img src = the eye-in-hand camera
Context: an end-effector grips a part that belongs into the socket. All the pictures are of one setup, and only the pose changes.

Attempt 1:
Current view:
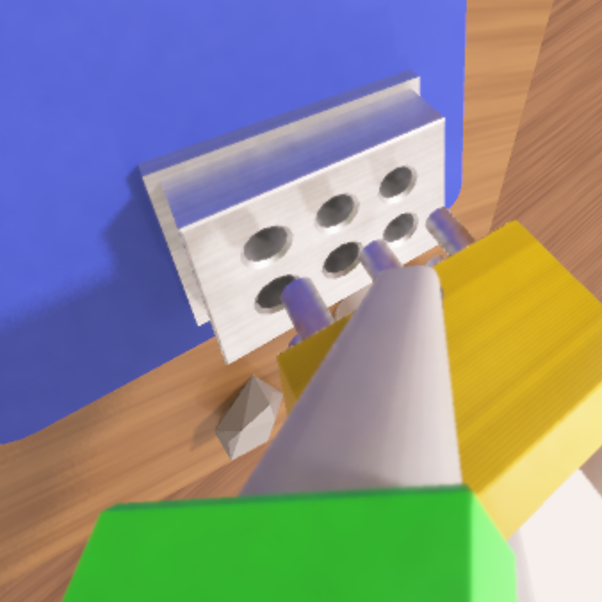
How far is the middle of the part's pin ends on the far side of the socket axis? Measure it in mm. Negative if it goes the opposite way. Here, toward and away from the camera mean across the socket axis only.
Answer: -2.4
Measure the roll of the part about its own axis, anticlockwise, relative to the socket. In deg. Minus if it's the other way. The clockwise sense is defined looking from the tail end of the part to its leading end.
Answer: -2.4
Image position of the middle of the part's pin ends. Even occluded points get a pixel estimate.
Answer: [372, 276]
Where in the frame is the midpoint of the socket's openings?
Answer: [340, 237]

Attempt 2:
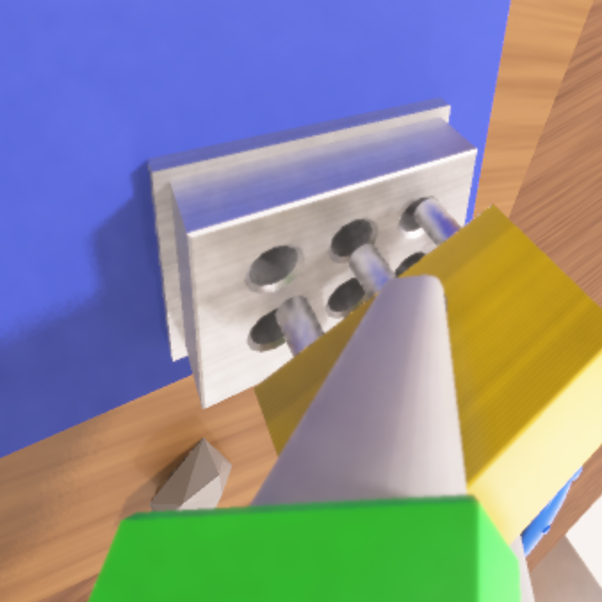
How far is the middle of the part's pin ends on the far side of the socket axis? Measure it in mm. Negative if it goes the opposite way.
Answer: 2.1
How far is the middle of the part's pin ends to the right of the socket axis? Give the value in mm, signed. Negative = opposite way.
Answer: 2.3
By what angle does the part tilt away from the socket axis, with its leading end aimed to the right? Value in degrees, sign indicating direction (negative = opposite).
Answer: 0.0
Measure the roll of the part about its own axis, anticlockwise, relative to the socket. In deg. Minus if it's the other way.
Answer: 23.9
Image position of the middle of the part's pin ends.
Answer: [374, 277]
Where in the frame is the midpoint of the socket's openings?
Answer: [351, 270]

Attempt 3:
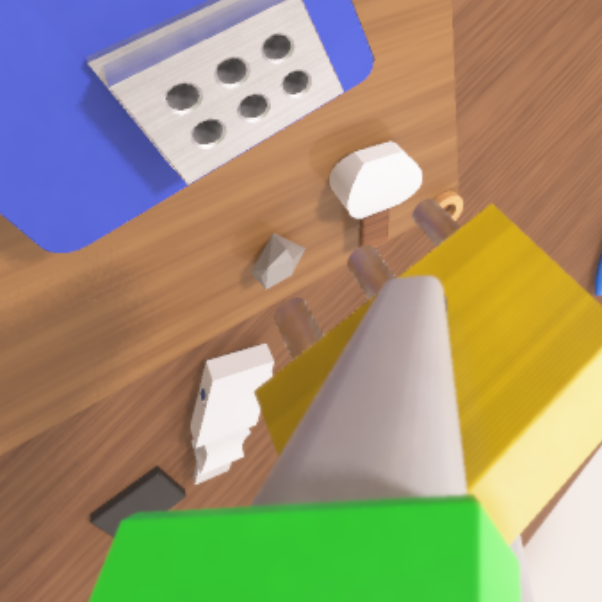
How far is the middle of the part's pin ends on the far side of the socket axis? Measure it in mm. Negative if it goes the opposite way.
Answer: 0.0
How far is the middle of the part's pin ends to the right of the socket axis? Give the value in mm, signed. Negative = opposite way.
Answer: 0.0
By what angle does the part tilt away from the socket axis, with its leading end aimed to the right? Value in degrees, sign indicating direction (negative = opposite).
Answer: 0.0
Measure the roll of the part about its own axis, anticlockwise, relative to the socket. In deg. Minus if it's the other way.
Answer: 0.0
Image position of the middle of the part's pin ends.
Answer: [373, 278]
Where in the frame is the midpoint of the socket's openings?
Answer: [243, 90]

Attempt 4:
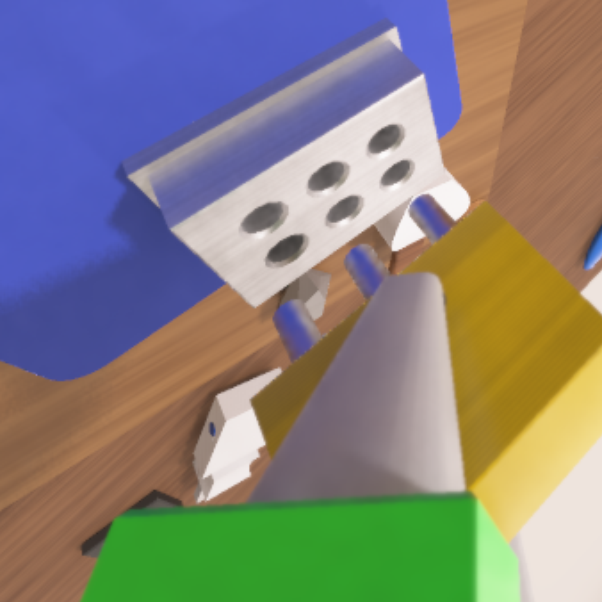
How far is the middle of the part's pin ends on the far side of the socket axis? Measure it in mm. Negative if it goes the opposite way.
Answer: -2.4
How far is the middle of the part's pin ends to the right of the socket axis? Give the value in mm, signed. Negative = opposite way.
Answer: -2.3
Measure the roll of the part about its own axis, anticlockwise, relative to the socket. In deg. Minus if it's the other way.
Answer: 4.9
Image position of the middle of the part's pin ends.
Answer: [372, 274]
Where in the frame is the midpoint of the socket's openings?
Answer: [337, 196]
